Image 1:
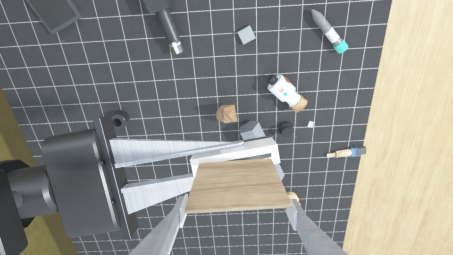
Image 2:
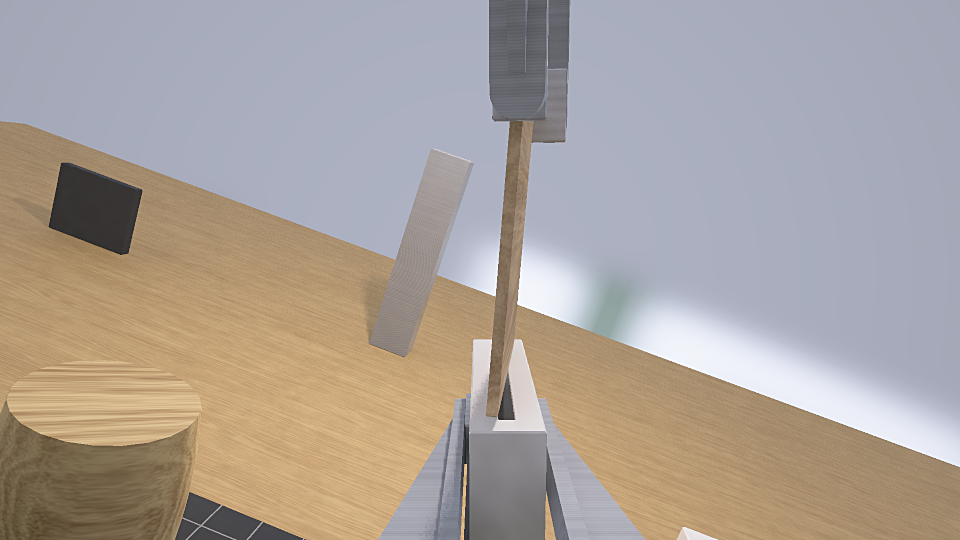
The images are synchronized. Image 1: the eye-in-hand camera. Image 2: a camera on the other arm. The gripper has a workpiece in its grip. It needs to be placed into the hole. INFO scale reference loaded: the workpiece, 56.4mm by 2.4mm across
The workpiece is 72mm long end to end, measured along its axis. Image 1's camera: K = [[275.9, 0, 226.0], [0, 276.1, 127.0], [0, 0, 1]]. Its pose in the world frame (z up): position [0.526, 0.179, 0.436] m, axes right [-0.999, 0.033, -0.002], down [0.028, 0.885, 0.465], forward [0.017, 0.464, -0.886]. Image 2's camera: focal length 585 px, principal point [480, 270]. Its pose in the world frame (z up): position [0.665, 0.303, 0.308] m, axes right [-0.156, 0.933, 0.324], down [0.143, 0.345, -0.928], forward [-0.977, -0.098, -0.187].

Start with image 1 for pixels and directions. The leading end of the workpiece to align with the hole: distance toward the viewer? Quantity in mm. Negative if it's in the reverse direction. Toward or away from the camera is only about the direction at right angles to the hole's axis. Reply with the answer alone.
0
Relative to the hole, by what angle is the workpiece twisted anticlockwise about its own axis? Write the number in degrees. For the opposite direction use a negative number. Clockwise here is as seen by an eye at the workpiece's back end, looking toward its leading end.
-7
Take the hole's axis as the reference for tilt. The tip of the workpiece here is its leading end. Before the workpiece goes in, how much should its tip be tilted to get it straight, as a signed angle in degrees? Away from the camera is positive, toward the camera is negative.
+4°
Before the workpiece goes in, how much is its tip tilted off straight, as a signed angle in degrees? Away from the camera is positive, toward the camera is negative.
-4°
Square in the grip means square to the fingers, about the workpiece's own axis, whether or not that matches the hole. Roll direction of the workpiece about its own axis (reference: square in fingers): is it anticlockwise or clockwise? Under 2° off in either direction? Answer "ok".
anticlockwise
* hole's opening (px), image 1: [235, 161]
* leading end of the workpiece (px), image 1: [235, 161]
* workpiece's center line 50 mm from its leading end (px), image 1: [236, 190]
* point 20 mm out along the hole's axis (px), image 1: [235, 169]
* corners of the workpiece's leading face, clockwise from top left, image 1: [199, 162], [271, 158], [271, 161], [199, 165]
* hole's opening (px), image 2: [501, 374]
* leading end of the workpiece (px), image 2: [502, 373]
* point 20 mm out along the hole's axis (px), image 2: [502, 296]
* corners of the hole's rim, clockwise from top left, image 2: [492, 344], [503, 344], [515, 419], [498, 419]
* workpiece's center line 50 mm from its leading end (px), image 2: [519, 173]
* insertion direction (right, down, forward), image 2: [0.00, 0.99, 0.14]
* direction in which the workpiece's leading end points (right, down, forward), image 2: [-0.08, 0.98, 0.16]
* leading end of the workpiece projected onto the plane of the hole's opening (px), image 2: [502, 374]
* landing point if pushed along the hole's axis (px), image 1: [235, 161]
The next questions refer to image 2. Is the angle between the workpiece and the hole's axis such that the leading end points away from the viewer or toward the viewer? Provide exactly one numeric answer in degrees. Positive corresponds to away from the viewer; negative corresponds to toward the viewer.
1
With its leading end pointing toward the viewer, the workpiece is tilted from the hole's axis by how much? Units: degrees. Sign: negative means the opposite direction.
-1
